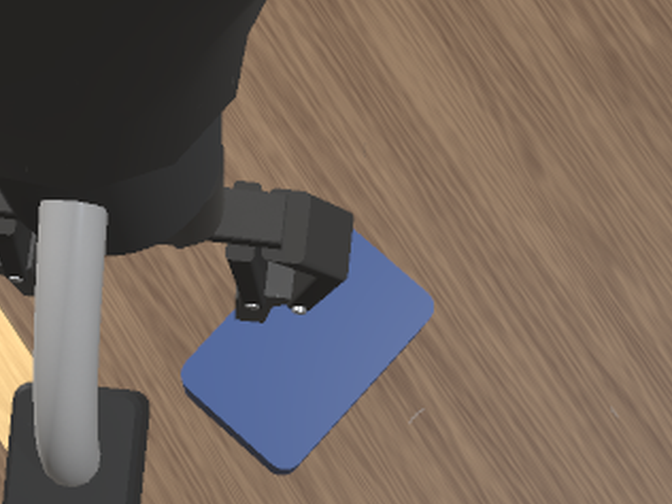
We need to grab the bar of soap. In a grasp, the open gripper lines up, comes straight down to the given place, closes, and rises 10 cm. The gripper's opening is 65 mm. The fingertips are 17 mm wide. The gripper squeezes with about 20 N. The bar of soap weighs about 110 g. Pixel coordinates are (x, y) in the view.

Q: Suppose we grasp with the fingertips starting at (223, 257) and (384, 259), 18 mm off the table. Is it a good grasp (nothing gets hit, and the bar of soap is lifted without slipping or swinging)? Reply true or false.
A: false
